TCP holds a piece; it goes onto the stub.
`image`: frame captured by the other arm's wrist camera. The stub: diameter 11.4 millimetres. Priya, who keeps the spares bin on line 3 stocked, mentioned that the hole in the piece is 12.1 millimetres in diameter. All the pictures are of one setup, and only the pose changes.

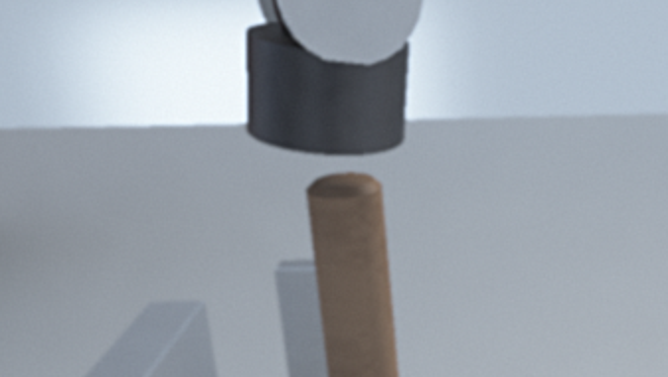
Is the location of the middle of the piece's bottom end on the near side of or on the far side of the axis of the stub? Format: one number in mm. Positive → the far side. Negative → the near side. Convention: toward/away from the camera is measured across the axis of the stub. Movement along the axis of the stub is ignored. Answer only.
-4
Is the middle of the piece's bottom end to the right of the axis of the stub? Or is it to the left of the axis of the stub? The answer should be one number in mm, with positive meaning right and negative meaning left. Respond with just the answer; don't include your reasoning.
-2
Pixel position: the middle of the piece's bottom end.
[326, 134]
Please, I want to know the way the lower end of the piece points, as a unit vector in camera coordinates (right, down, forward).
[-0.12, 0.91, 0.41]

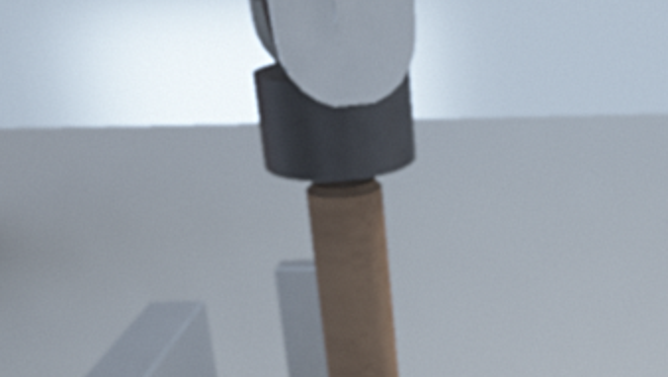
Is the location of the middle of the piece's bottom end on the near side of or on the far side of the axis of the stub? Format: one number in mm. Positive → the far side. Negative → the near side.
0
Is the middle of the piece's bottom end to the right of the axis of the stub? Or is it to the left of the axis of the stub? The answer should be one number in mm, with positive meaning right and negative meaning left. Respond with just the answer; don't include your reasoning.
0
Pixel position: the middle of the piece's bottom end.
[341, 162]
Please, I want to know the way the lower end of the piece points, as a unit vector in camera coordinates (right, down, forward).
[0.02, 0.92, 0.40]

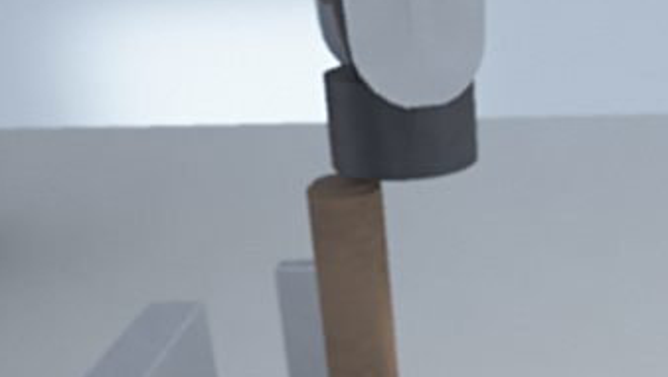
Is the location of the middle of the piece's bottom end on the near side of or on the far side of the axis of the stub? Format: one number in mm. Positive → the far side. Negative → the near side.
2
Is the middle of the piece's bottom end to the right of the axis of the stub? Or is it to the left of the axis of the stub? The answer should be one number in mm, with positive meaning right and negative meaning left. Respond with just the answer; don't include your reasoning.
10
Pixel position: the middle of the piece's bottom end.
[405, 162]
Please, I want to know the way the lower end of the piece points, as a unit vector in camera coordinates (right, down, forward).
[0.02, 0.92, 0.40]

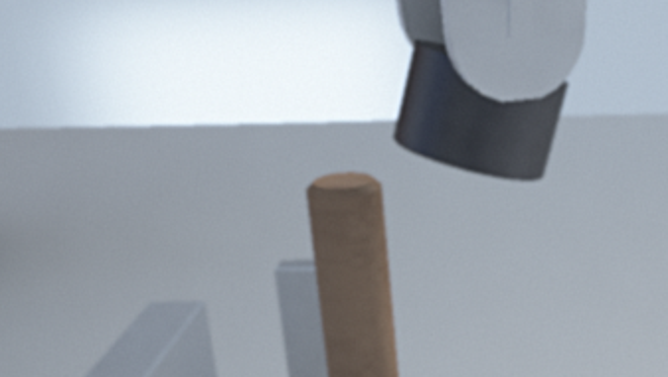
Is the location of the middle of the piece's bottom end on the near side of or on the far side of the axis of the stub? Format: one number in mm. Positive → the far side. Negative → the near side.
-9
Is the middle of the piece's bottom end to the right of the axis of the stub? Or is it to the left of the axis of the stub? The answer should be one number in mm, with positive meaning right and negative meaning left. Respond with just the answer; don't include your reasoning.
19
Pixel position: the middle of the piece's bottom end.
[468, 157]
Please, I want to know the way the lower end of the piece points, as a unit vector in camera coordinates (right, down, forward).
[-0.26, 0.92, 0.30]

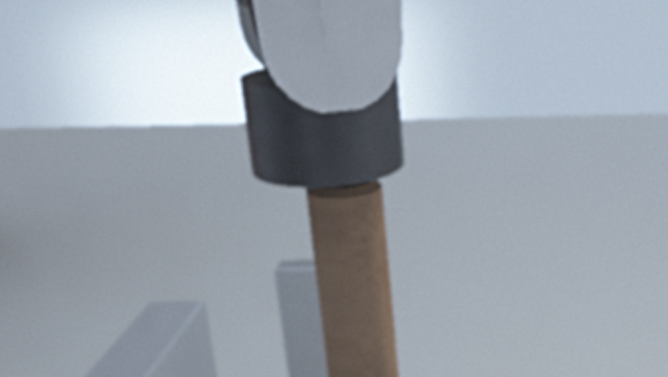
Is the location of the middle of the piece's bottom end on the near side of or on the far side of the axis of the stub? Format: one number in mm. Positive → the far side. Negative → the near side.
0
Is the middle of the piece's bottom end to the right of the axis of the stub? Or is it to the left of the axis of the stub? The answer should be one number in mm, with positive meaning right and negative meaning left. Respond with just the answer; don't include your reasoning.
-2
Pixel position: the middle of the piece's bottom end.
[329, 167]
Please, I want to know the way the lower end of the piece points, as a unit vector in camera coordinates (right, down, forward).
[0.02, 0.92, 0.40]

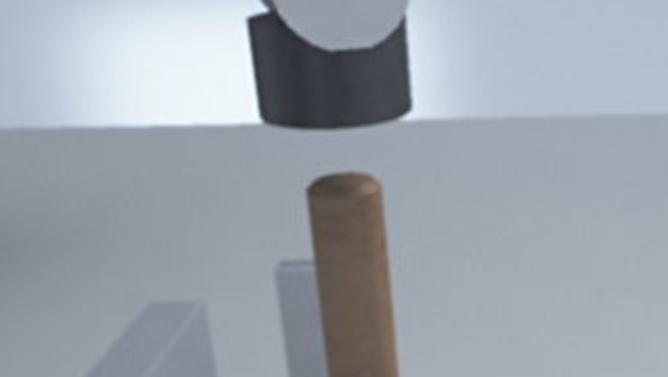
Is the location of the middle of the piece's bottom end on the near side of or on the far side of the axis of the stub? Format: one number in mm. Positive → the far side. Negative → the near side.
0
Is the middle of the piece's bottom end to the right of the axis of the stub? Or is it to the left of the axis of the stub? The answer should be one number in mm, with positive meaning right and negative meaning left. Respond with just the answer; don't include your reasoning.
0
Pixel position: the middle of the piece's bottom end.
[336, 113]
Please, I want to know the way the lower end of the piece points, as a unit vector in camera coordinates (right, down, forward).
[0.02, 0.91, 0.41]
